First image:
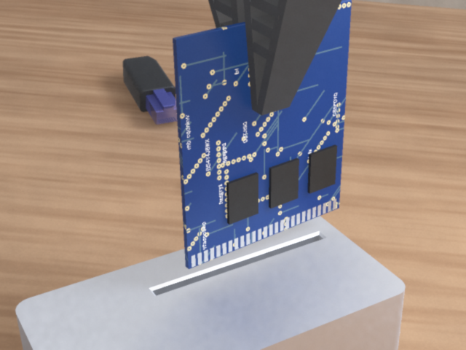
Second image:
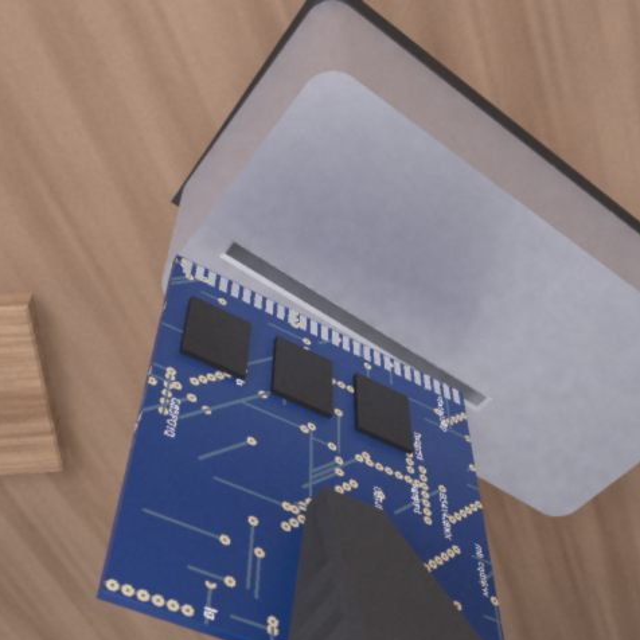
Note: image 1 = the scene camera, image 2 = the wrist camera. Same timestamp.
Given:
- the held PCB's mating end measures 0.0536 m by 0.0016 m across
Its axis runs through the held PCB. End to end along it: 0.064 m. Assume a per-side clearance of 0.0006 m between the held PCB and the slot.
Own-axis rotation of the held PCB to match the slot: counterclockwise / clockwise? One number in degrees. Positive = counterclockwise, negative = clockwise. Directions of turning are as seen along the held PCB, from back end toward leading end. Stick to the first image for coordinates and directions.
-5.7
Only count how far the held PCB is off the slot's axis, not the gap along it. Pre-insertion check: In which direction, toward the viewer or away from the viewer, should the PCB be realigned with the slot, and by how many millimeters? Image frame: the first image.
Toward the viewer, 4.1 mm
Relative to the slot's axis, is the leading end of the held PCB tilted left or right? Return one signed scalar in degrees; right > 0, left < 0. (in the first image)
0.0
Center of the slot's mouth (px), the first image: (242, 261)
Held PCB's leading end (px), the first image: (266, 236)
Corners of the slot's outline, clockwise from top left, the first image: (152, 288), (318, 233), (323, 237), (156, 294)
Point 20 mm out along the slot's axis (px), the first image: (241, 201)
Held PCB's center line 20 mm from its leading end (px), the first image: (267, 174)
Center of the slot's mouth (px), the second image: (364, 332)
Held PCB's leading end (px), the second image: (326, 330)
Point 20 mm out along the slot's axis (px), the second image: (368, 409)
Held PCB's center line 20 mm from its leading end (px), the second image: (326, 411)
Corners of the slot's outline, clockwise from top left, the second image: (233, 243), (487, 399), (477, 408), (224, 255)
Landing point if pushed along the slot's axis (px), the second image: (326, 308)
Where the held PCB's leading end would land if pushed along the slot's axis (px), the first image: (266, 253)
